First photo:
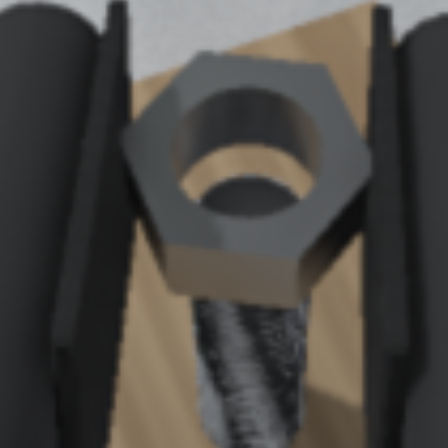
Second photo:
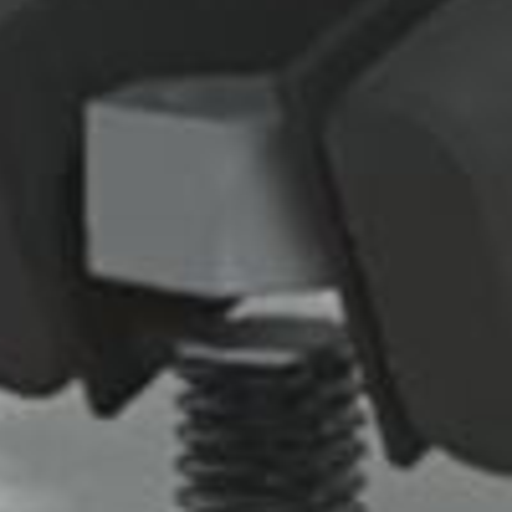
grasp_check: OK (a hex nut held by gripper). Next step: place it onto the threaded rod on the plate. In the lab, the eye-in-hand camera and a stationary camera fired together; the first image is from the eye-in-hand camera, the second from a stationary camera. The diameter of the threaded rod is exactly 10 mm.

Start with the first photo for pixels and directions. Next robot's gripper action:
It's lined up and straight, so guide it straight on.

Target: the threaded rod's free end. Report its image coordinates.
(249, 227)

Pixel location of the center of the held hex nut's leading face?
(248, 207)

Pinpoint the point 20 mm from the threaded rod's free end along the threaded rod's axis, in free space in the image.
(247, 91)

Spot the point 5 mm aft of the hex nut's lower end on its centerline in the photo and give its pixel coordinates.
(247, 175)

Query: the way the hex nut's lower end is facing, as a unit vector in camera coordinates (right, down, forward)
[-0.01, 0.48, 0.88]

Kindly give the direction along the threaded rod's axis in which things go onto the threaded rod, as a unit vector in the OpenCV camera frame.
[-0.01, 0.47, 0.88]

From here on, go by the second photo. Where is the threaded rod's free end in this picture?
(270, 331)

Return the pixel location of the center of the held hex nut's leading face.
(271, 267)

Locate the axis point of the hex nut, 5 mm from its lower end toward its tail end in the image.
(271, 167)

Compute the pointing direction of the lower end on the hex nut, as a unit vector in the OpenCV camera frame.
[0.00, 0.99, 0.15]

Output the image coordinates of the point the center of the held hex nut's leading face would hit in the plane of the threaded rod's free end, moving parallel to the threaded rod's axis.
(271, 331)

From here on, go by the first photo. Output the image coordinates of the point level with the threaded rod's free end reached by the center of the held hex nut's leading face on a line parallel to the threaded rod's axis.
(248, 227)
